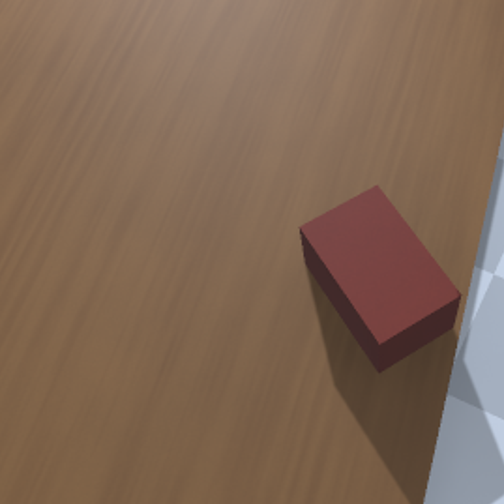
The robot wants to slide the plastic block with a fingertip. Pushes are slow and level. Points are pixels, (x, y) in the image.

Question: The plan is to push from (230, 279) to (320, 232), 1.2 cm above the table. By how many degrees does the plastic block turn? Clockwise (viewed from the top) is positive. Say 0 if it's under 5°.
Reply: 20

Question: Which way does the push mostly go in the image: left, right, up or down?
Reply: right
